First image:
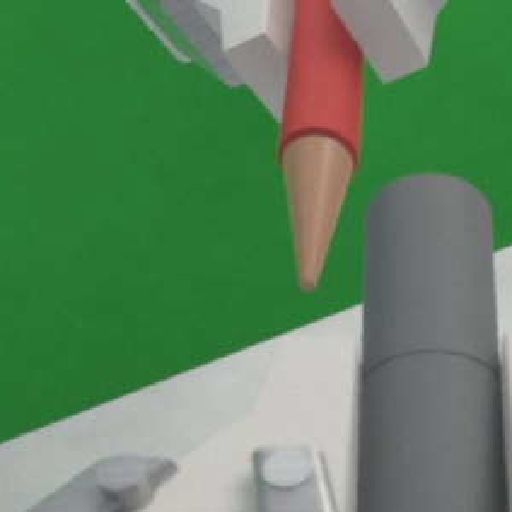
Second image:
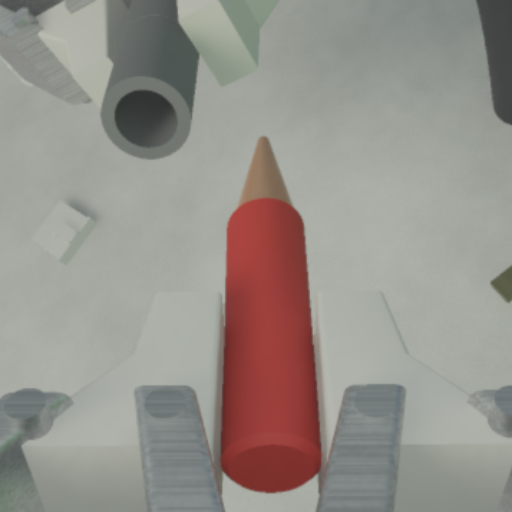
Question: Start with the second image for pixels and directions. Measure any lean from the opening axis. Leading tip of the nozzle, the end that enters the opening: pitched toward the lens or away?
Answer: Toward the lens
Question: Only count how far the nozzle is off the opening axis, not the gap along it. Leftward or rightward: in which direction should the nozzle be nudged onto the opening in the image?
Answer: Leftward
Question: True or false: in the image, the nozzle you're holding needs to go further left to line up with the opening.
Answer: True
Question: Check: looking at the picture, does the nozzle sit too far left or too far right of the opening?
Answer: Too far right
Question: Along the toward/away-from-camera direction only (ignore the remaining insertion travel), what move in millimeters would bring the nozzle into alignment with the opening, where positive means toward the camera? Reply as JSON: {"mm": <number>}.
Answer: {"mm": 1}
